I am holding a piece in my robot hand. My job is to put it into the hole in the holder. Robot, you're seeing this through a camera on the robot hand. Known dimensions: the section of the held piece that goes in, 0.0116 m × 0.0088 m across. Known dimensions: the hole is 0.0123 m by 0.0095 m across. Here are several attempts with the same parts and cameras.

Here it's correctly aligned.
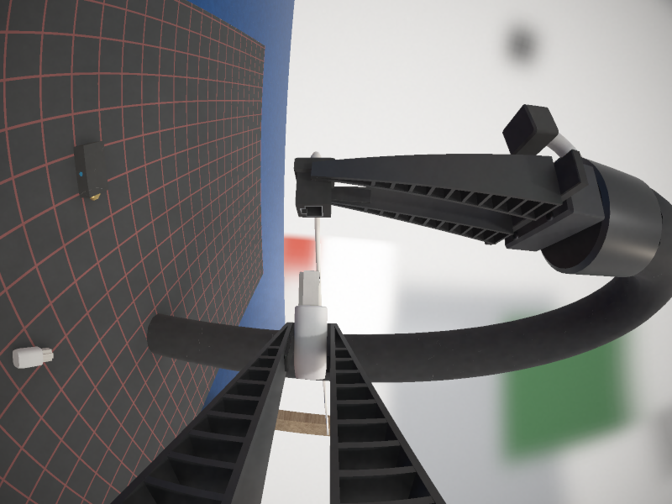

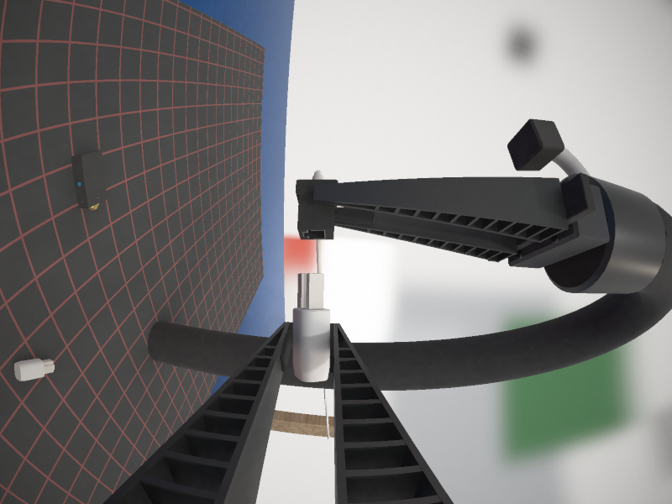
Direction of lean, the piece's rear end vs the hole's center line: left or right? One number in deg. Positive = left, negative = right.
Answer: 0

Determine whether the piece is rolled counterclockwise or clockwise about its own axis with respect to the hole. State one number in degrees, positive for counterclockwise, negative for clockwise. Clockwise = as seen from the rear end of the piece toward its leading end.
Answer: -25

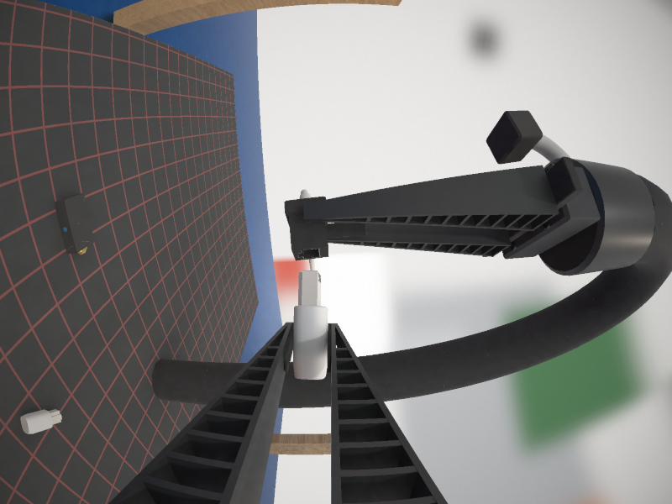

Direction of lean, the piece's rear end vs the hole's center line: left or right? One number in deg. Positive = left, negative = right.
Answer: +7

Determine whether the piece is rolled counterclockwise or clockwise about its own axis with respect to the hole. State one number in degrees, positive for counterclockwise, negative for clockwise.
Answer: +6

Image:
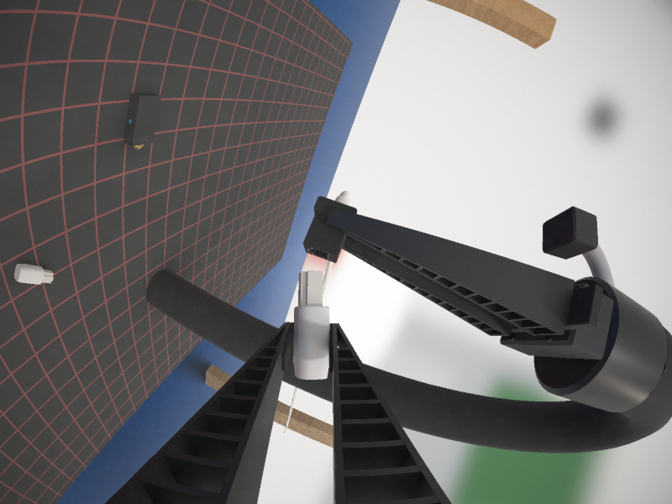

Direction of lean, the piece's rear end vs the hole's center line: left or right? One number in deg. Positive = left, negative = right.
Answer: -20

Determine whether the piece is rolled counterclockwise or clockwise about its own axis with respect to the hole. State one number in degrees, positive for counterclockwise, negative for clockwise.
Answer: -18

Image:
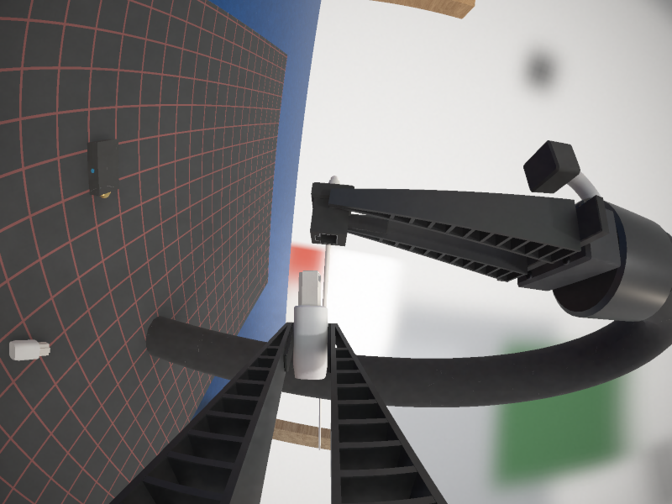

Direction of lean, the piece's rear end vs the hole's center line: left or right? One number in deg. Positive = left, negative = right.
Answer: -5

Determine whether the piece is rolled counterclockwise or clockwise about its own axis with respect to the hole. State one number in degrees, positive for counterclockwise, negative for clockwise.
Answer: +5

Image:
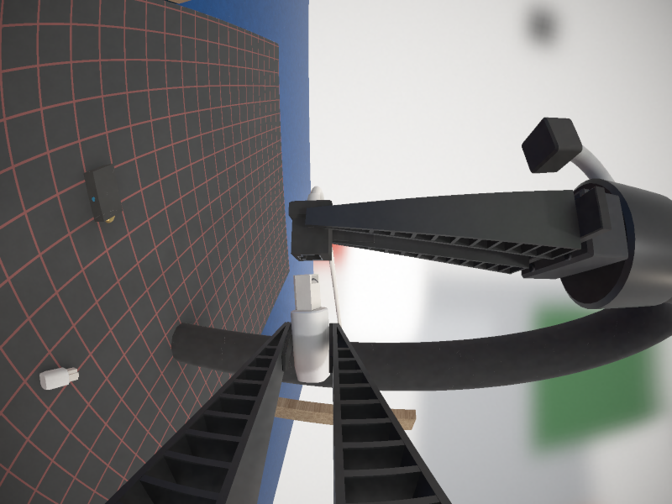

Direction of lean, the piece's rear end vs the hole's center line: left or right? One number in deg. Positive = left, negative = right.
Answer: -4

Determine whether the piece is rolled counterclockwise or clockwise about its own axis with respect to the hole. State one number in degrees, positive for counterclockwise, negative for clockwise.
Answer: +12

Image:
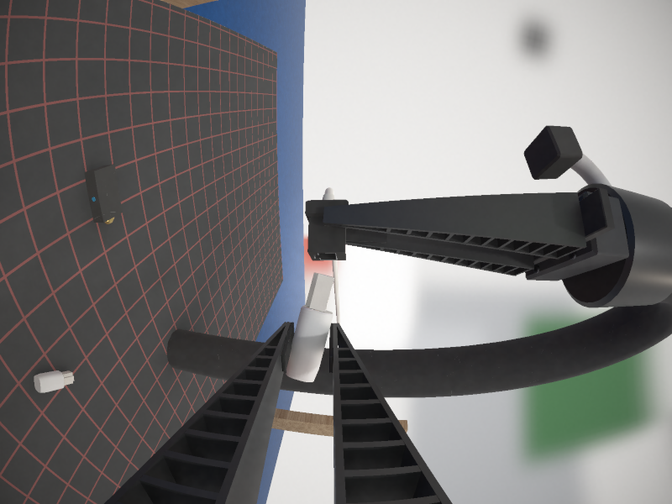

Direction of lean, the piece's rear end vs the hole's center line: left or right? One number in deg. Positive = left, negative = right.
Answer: +14

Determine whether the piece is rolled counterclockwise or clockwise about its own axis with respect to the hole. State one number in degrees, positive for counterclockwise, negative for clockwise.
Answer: -4

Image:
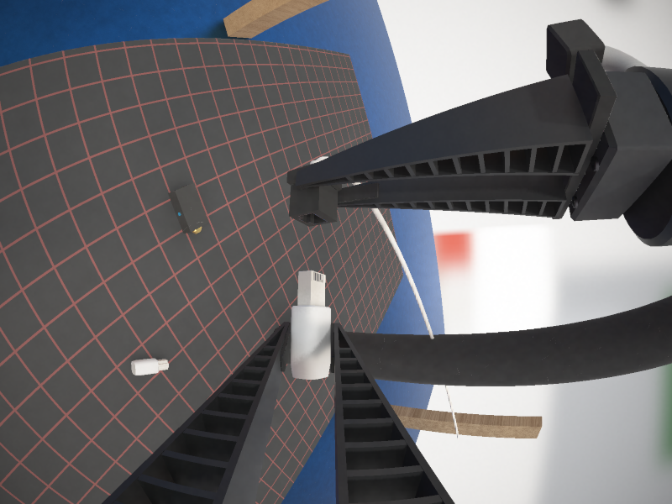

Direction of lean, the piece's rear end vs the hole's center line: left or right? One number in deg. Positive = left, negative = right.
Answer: 0

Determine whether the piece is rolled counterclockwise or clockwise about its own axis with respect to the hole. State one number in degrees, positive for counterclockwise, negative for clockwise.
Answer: 0
